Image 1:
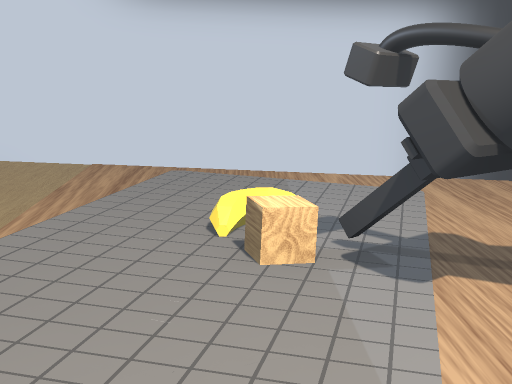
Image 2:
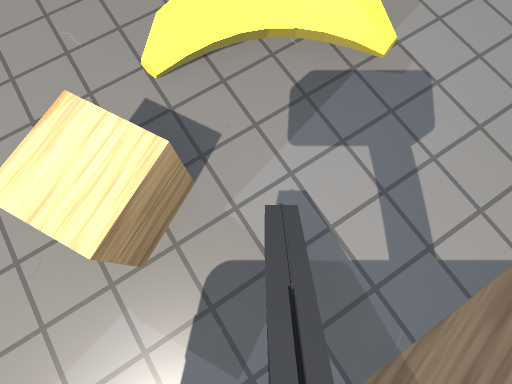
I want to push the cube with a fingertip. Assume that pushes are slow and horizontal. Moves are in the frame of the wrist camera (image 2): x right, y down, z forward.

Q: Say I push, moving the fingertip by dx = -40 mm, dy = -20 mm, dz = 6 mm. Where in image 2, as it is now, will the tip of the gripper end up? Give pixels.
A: (172, 167)

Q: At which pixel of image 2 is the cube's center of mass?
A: (107, 187)

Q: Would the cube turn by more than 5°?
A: Yes

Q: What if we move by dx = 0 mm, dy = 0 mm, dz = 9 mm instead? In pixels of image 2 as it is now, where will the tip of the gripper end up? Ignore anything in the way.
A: (278, 220)

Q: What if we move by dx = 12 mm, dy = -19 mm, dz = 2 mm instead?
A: (313, 168)
